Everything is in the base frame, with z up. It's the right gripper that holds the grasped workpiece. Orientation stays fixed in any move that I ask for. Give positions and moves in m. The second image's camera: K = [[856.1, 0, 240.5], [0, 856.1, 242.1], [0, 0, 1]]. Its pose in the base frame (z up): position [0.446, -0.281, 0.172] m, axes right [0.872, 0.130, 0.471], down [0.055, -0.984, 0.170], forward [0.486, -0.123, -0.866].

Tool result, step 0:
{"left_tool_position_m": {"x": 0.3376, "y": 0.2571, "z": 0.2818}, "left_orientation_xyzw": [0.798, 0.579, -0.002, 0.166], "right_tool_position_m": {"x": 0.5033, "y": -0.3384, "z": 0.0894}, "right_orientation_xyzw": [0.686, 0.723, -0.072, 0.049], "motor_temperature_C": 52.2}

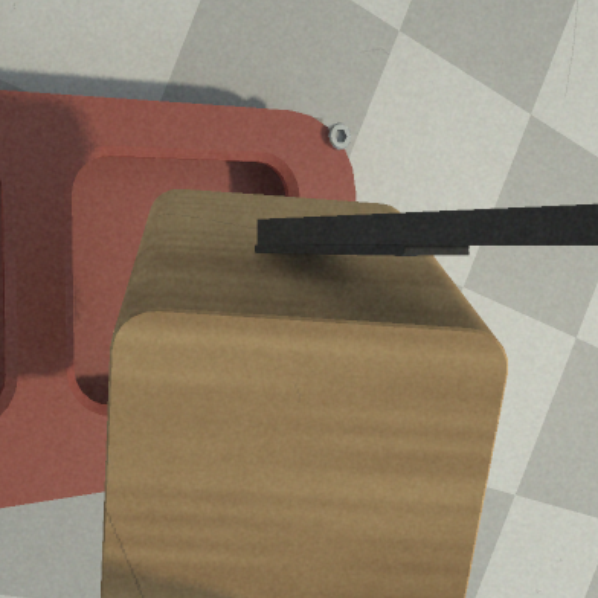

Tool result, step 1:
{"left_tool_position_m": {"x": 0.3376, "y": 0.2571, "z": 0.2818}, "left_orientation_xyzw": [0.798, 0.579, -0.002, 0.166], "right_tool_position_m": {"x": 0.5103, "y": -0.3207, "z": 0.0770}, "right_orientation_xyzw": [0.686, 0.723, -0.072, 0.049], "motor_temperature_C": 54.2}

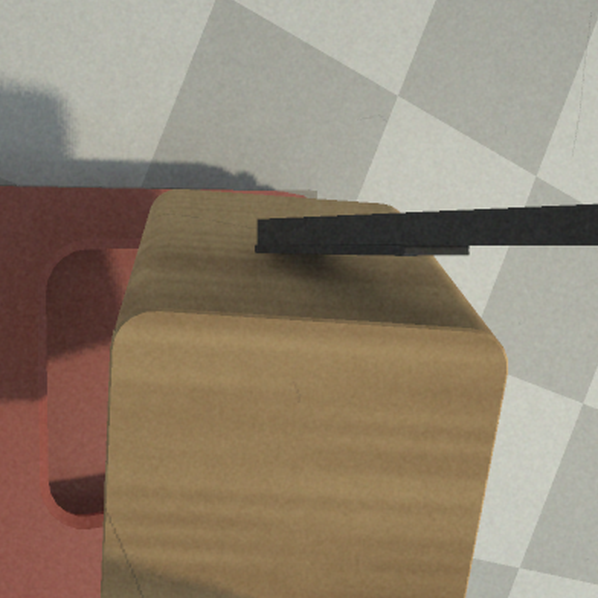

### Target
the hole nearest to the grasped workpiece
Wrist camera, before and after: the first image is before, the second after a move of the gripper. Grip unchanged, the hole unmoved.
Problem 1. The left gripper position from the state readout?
{"x": 0.3376, "y": 0.2571, "z": 0.2818}

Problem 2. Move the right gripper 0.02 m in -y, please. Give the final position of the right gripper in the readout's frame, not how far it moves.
{"x": 0.5103, "y": -0.3407, "z": 0.0770}

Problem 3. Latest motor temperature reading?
54.2 C
